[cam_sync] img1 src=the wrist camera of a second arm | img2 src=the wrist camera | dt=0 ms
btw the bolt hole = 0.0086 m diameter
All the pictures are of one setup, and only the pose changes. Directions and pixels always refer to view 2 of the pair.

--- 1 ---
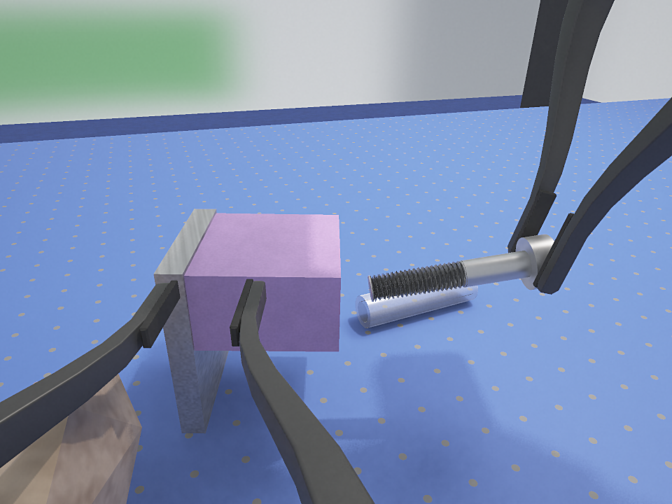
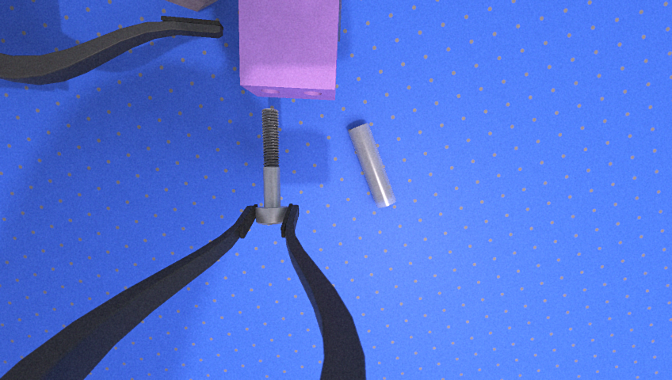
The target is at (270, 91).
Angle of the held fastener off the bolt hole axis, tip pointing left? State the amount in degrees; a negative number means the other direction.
1.4

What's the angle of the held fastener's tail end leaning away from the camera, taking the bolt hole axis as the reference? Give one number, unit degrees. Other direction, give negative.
-9.8

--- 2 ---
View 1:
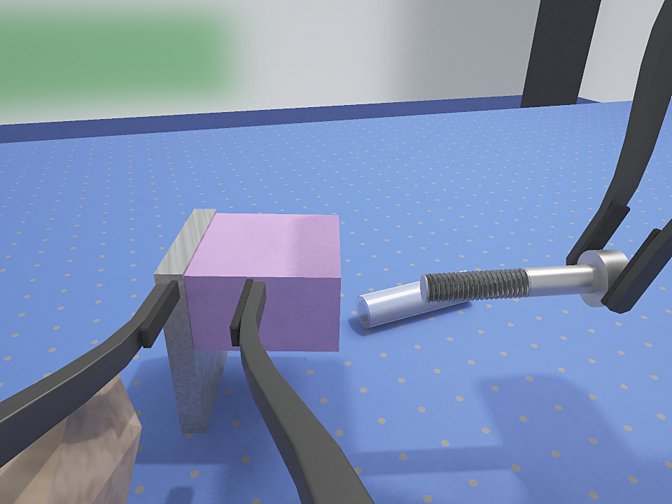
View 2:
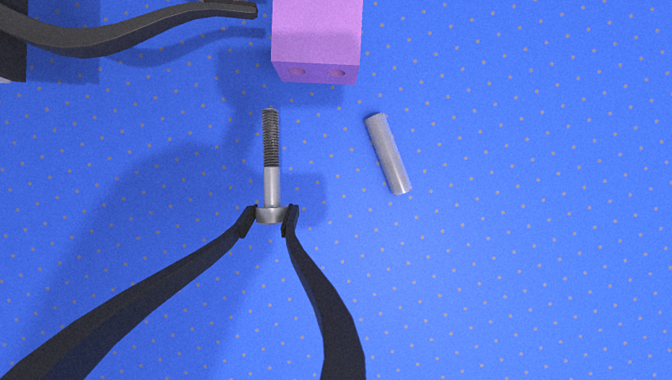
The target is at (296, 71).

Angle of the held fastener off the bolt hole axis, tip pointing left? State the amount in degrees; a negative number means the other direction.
3.3

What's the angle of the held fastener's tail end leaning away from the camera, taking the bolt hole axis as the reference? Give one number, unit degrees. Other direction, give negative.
-3.1

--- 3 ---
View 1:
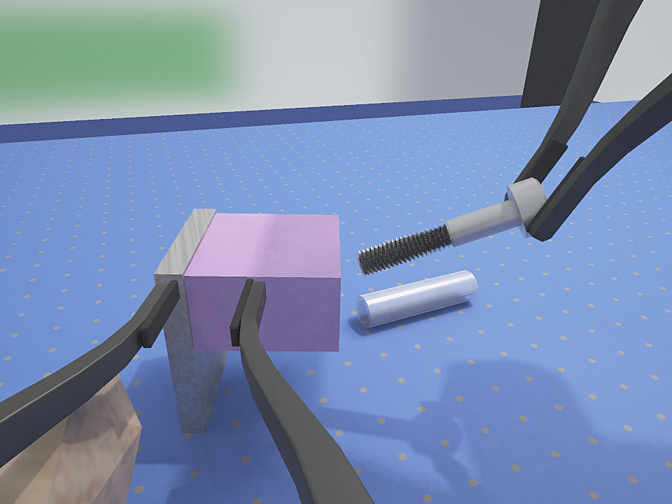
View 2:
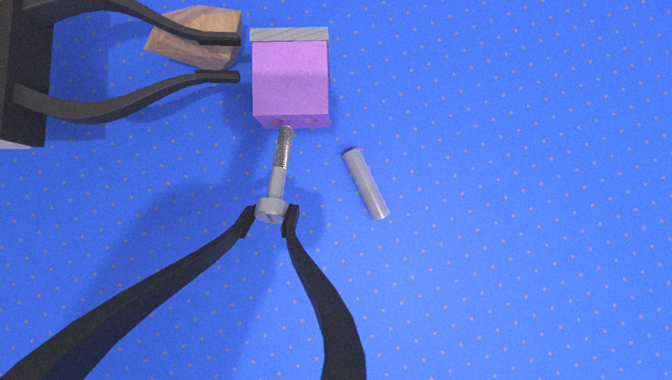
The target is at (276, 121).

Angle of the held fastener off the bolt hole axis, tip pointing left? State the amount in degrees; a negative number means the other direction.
-8.9

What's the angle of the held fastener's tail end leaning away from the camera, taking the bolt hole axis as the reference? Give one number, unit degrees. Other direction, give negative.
-22.9

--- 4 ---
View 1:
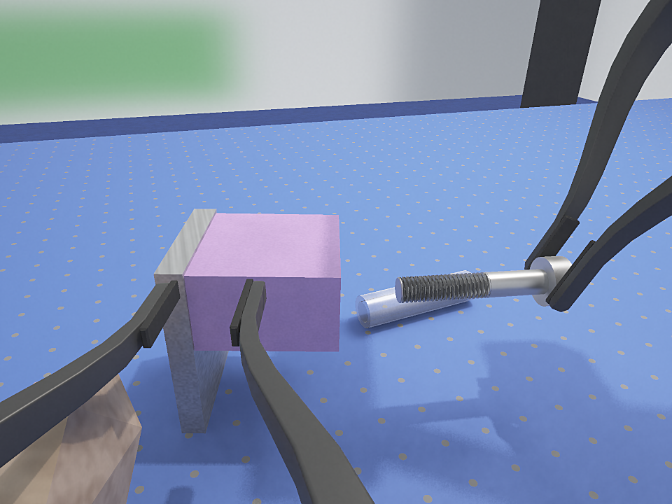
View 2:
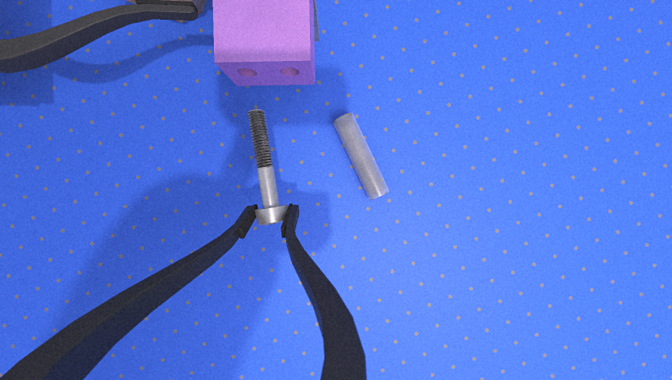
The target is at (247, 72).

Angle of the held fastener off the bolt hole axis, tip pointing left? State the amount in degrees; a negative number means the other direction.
7.5

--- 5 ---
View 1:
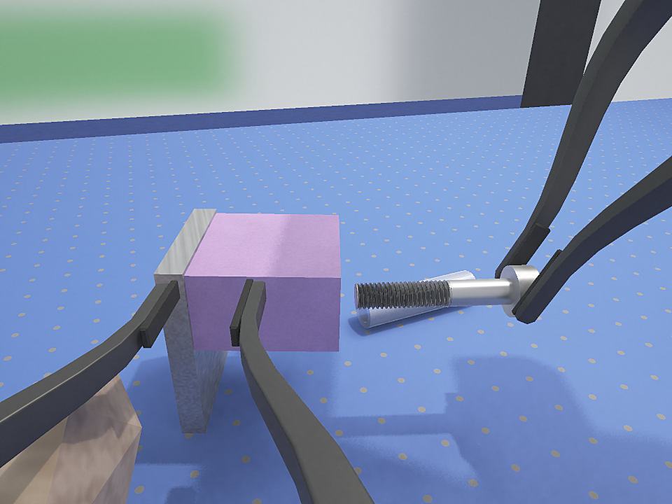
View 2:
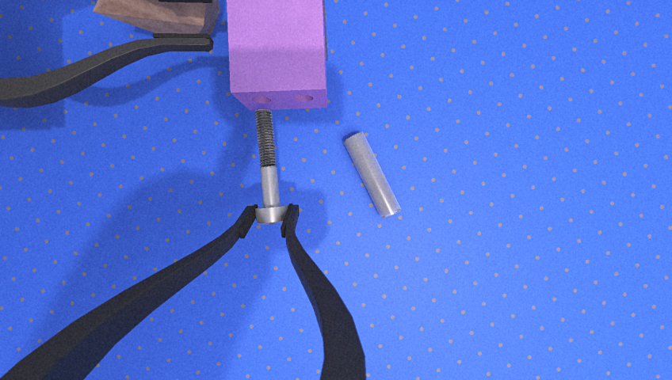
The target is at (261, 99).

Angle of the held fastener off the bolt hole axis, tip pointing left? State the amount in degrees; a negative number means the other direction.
2.7

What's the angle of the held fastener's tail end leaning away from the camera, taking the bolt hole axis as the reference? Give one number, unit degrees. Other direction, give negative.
-1.7

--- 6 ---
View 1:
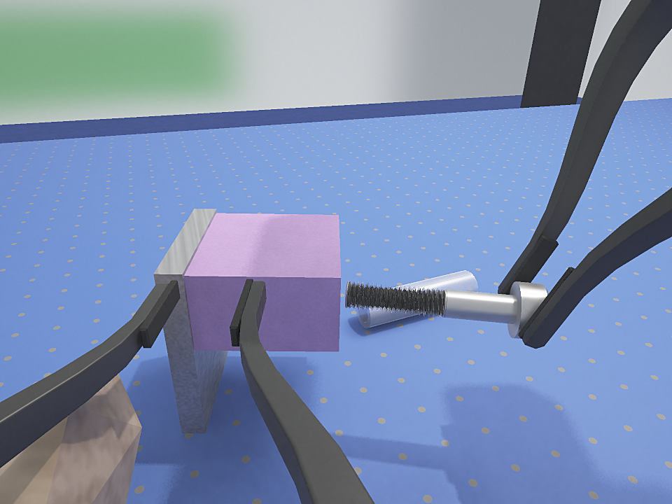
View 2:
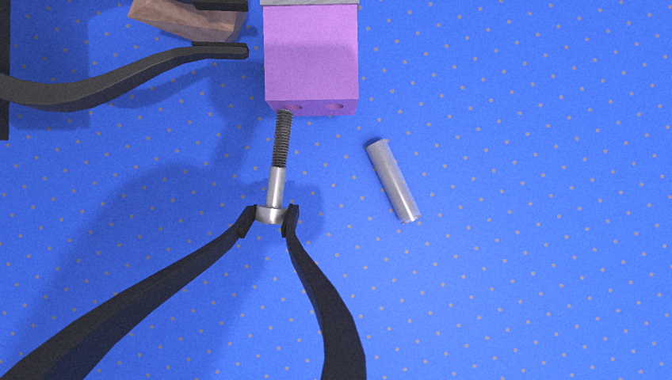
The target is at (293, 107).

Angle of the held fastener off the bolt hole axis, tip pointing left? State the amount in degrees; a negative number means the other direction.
-8.4
